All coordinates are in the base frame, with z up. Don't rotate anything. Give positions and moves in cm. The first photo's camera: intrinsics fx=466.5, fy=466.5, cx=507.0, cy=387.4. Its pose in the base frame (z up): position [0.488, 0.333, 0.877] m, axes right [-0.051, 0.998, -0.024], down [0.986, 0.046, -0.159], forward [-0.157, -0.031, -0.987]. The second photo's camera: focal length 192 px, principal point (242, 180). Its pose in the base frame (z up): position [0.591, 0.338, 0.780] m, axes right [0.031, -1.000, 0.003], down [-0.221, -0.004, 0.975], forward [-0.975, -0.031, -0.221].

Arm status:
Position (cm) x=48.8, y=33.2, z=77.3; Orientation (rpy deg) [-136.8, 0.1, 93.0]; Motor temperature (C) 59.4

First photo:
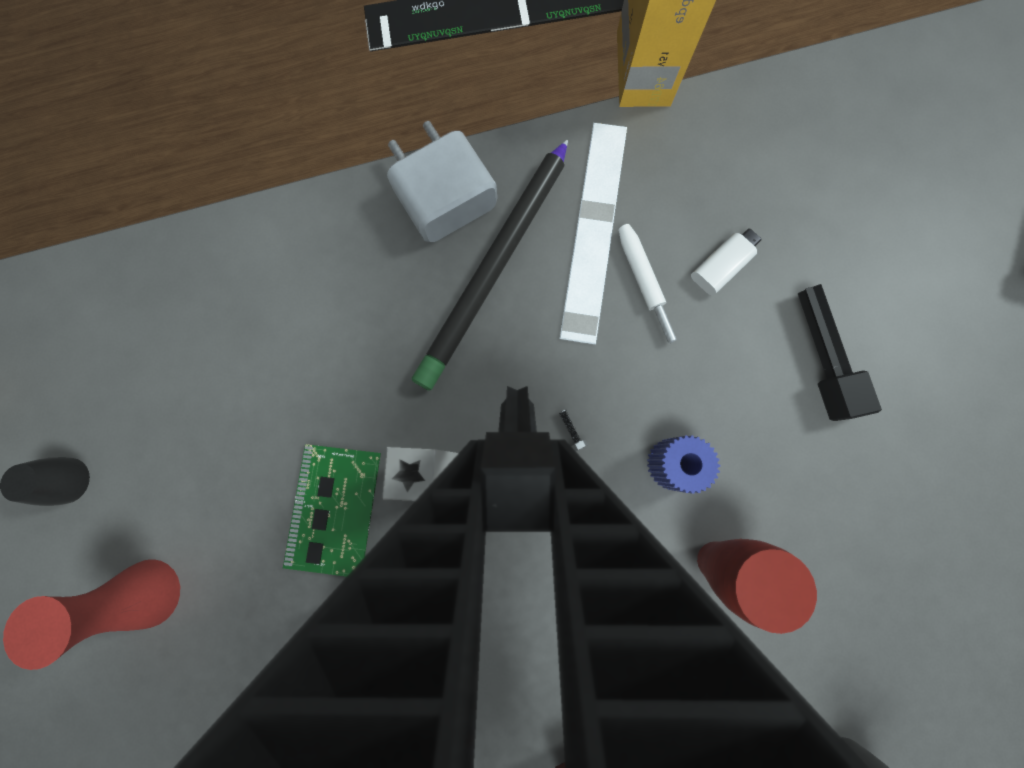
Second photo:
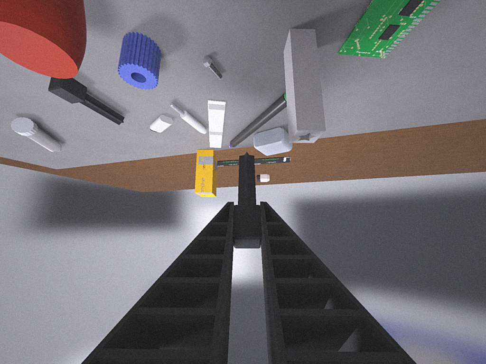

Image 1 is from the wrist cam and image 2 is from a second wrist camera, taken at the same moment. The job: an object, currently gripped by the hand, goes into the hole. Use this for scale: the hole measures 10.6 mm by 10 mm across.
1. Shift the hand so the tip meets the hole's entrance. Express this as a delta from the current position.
x=2.4, y=-3.2, z=-0.3
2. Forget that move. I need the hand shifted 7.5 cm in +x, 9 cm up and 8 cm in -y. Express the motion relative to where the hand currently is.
x=7.5, y=-8.0, z=9.0
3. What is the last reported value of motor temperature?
59.4 C
